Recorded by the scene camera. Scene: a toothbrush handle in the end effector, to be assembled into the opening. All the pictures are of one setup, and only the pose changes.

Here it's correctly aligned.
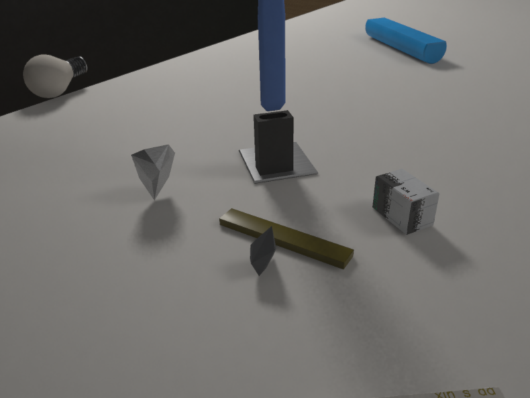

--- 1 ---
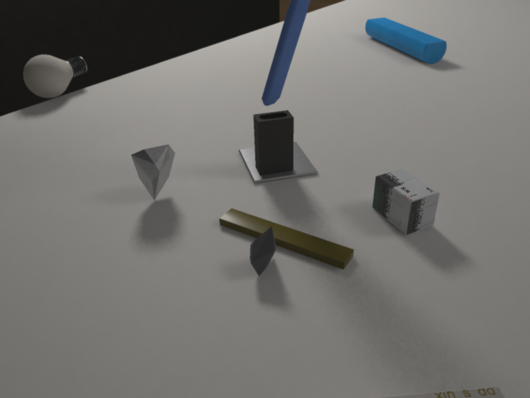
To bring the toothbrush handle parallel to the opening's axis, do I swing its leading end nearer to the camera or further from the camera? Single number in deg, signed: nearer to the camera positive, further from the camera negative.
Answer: 6

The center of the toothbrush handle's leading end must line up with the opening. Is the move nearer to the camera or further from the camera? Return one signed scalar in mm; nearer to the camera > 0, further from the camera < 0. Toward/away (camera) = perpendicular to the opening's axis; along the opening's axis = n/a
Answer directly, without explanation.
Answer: -0.2

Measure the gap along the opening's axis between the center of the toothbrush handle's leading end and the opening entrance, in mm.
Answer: 8.2

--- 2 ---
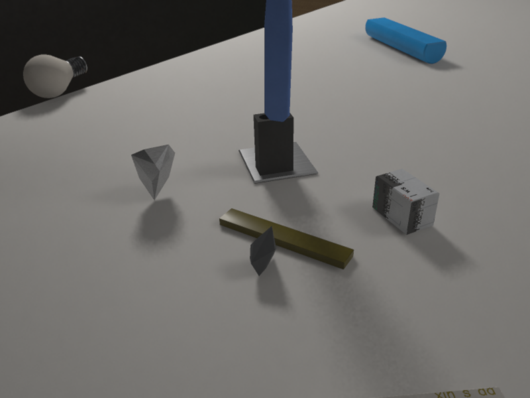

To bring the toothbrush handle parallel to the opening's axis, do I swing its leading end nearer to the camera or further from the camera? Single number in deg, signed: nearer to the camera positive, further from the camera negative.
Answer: 5

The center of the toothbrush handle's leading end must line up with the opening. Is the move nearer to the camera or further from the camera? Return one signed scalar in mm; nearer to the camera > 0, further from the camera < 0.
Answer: -8.8

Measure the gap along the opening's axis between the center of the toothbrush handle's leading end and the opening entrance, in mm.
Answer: 1.2

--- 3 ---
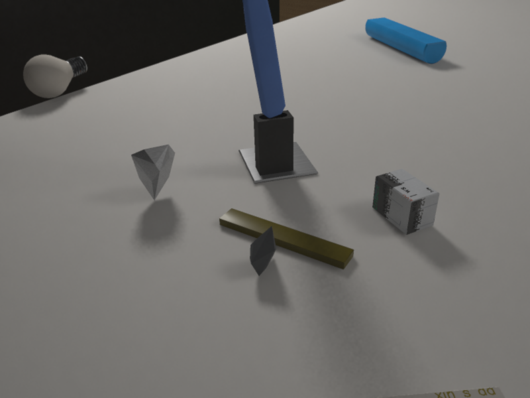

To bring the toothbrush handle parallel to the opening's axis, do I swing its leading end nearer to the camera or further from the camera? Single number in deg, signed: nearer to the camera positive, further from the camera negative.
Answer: 5

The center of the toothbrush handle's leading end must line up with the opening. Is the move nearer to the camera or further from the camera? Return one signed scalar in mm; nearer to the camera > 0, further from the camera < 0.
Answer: -3.3

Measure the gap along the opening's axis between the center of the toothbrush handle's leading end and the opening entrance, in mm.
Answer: 2.0

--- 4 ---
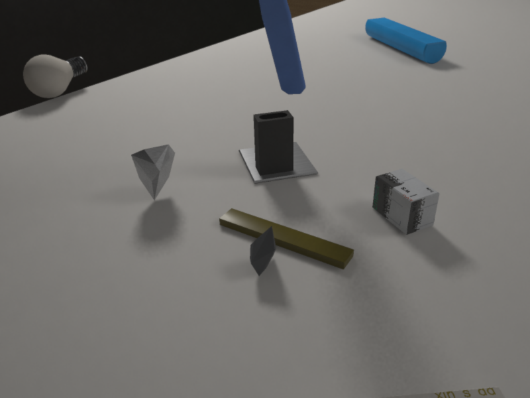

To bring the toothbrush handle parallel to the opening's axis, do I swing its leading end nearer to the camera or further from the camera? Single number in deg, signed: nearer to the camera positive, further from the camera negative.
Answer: 21

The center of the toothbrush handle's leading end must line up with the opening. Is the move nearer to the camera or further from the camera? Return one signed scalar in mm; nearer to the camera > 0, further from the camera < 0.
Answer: 5.7

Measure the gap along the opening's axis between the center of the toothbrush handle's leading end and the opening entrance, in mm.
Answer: 12.7

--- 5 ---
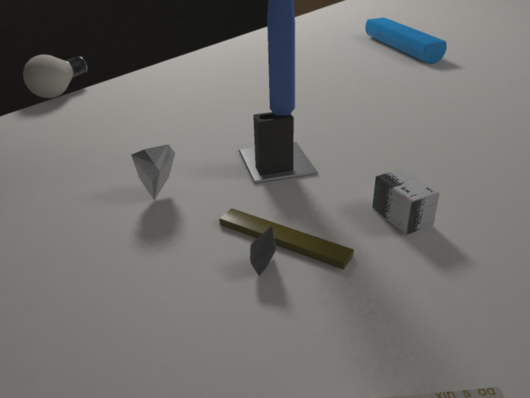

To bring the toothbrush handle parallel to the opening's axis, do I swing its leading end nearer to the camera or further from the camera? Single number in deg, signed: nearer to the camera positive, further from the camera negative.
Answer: -1

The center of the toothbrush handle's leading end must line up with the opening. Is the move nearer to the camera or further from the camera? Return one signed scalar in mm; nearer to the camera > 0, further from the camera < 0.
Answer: 0.5

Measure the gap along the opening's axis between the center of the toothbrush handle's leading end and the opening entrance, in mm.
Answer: 0.6

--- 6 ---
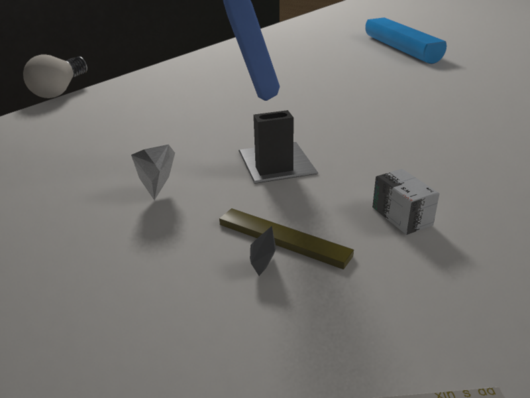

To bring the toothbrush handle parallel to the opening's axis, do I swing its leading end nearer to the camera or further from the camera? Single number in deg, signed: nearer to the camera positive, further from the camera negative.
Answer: 5

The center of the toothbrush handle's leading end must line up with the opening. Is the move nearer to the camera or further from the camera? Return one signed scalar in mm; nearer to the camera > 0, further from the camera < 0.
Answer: 5.6

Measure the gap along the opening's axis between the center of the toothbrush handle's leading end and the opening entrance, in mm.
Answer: 10.0

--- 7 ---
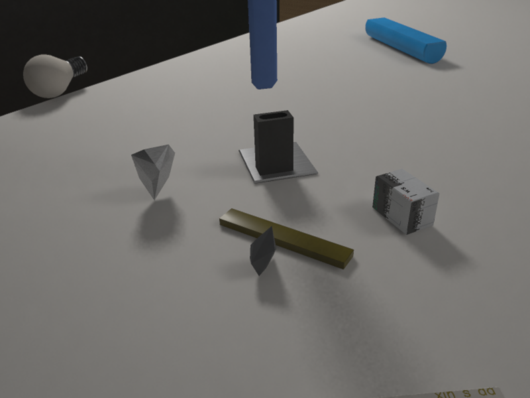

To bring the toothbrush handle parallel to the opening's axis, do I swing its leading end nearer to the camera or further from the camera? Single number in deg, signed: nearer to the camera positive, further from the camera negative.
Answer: 0

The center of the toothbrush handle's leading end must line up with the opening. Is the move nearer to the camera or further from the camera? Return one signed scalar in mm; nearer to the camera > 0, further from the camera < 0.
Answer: -3.8

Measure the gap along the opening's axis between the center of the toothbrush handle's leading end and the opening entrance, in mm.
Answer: 19.4
